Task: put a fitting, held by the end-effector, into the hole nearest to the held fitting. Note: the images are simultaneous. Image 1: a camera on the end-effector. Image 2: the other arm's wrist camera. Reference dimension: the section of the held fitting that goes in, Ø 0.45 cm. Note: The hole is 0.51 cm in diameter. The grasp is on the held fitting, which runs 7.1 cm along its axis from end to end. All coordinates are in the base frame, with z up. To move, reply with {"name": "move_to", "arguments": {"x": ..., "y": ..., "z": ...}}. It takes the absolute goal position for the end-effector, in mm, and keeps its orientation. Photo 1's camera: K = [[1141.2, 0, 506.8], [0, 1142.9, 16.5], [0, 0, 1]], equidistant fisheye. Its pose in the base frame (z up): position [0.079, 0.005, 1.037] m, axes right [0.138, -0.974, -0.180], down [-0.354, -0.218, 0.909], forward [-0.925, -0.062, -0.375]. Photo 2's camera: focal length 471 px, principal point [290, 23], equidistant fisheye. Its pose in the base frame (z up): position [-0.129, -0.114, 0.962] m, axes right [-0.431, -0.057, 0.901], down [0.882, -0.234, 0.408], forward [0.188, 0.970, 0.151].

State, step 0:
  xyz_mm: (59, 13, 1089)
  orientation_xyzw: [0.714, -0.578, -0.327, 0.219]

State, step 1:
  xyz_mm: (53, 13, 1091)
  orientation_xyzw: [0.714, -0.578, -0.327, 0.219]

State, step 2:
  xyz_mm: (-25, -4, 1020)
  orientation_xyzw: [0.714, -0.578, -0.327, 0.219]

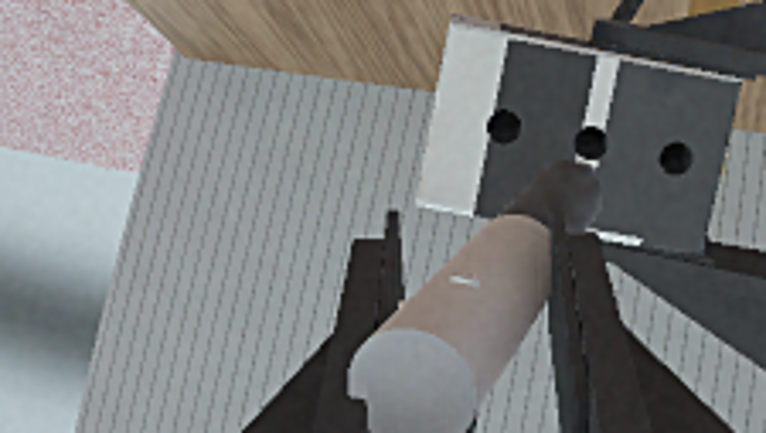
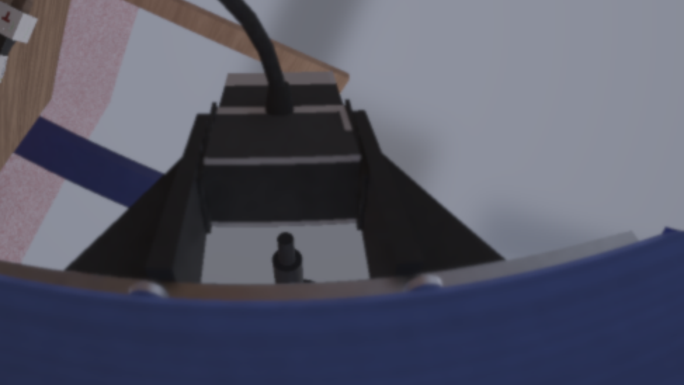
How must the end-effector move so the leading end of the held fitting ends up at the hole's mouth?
{"name": "move_to", "arguments": {"x": -45, "y": -8, "z": 1009}}

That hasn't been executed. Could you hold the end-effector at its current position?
{"name": "move_to", "arguments": {"x": -25, "y": -4, "z": 1020}}

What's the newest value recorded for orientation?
[0.714, -0.578, -0.327, 0.219]
